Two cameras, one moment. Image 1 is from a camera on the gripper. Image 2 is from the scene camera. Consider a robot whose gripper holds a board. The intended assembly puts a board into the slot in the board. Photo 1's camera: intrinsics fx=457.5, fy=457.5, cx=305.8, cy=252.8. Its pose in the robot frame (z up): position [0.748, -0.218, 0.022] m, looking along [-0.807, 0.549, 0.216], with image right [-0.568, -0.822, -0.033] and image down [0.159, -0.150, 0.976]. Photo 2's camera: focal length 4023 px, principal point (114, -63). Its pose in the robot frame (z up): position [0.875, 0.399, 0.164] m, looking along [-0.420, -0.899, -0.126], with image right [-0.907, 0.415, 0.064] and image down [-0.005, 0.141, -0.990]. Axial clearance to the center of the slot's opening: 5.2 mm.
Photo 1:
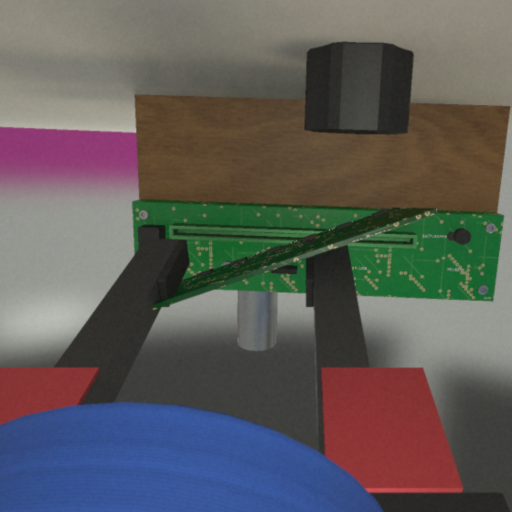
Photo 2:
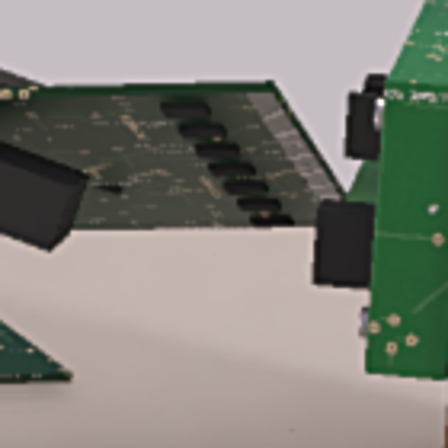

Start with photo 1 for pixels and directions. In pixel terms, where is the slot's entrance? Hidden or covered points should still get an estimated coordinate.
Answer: (292, 236)

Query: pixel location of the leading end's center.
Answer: (278, 248)

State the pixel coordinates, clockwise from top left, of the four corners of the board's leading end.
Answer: (169, 283), (387, 209), (388, 213), (170, 287)

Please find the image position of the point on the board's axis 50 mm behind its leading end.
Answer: (268, 264)

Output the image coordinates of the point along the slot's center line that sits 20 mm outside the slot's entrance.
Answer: (288, 246)

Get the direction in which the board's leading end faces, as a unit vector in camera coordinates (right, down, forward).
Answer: [0.00, -0.10, 0.99]

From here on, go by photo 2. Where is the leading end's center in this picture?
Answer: (322, 159)

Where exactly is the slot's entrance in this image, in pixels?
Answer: (359, 184)

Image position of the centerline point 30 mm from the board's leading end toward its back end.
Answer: (117, 163)

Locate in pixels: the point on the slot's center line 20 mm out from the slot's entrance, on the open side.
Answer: (222, 172)

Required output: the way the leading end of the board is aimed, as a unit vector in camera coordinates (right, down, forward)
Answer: [0.98, -0.03, -0.17]

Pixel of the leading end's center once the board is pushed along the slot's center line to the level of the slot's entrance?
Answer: (358, 162)

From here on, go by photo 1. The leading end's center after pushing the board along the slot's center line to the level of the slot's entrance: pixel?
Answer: (279, 246)

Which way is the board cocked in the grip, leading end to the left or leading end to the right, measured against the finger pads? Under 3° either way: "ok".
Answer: ok

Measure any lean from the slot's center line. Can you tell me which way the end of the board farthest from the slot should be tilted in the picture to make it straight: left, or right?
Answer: Left

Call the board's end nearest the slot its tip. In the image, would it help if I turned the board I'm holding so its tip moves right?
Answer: Yes

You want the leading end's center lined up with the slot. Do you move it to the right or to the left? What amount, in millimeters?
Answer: Right, 5.4 mm

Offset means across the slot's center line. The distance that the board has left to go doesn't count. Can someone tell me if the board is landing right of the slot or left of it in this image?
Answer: It's landing left of it.

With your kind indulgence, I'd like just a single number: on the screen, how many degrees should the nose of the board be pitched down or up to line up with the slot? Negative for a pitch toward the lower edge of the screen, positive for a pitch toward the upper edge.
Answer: +6°

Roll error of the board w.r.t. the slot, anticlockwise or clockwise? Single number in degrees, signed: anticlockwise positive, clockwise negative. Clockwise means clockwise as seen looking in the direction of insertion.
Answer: 21

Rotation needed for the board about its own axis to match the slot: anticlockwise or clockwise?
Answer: Clockwise

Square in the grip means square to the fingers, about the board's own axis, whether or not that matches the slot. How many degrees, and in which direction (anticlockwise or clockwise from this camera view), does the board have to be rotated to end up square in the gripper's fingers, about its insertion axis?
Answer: 19°, clockwise

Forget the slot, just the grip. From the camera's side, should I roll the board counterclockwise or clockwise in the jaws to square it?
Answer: clockwise

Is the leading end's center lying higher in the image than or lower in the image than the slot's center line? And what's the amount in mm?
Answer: Lower, 4.0 mm

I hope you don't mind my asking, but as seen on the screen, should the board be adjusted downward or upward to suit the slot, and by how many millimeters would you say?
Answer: Upward, 4.0 mm

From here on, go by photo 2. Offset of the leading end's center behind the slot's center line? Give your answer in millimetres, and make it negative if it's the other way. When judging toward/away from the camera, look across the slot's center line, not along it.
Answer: -6.0

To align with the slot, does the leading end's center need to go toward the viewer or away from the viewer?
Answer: Away
